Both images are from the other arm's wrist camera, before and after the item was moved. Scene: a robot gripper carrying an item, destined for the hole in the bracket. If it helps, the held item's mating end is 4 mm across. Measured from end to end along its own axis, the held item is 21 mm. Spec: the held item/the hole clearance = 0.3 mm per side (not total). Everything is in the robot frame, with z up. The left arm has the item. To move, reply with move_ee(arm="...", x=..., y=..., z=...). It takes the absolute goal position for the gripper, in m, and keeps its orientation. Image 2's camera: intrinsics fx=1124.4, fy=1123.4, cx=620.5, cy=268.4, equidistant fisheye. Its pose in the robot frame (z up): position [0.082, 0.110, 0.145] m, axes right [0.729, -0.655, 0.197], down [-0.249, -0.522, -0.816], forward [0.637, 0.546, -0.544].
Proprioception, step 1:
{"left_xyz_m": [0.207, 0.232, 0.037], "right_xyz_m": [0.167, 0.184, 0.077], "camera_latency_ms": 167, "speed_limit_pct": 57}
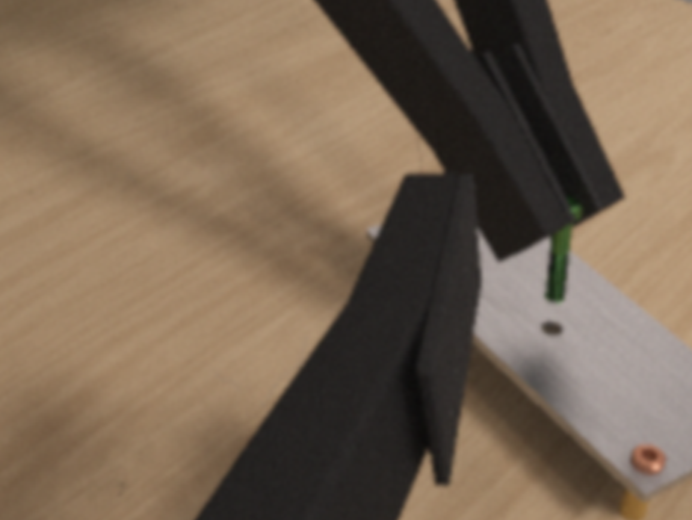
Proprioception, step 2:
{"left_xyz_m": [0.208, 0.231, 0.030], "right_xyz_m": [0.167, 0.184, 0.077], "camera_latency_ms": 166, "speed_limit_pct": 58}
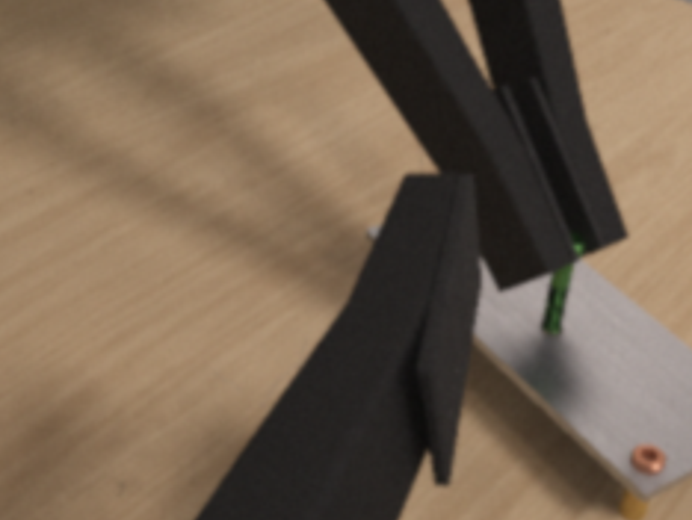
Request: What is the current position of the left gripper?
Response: [0.208, 0.231, 0.030]

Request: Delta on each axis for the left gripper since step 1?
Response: [0.001, -0.001, -0.007]

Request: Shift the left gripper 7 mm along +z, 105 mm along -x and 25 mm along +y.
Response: move_ee(arm="left", x=0.103, y=0.256, z=0.037)

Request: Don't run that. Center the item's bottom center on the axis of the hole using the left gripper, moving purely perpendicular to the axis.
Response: move_ee(arm="left", x=0.208, y=0.231, z=0.030)
